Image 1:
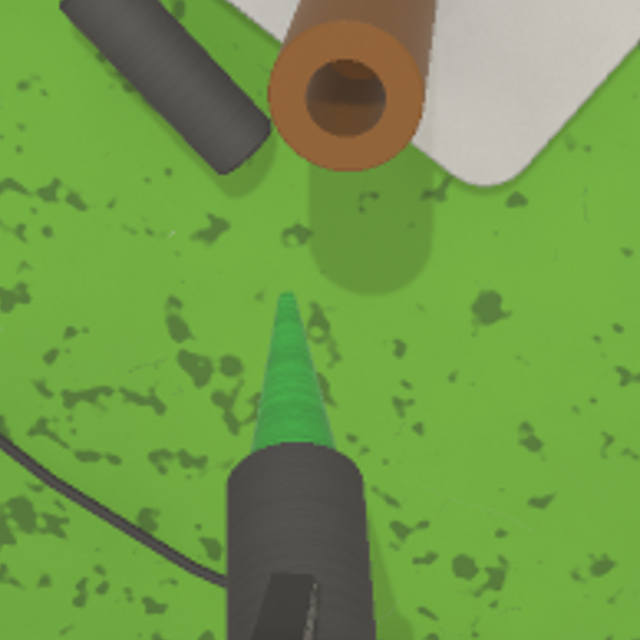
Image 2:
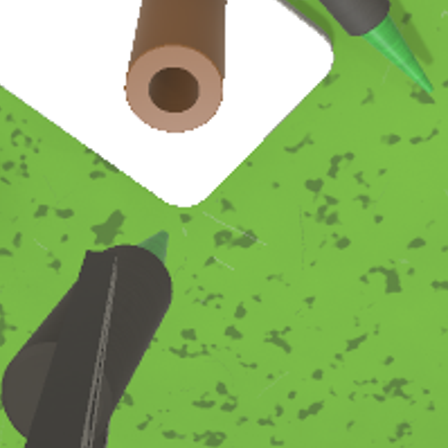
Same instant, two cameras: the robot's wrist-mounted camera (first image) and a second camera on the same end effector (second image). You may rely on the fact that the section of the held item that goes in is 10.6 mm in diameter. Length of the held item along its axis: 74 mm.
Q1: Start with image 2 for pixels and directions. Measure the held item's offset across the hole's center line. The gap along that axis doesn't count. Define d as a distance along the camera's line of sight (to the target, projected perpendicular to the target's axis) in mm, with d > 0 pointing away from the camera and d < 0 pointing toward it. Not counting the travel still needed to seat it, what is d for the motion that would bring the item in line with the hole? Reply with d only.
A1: 2.7
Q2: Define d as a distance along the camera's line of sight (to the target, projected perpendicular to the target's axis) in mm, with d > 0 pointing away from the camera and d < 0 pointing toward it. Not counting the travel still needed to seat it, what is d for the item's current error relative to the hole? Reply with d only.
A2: -2.7
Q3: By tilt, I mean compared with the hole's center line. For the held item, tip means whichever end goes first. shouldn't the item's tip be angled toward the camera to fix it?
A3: yes
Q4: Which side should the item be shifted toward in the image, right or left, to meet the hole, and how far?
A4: Left, 1.3 mm
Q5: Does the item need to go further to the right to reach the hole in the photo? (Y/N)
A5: N
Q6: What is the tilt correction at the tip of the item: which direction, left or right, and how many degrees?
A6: Left, 9°
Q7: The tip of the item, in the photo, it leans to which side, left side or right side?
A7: right
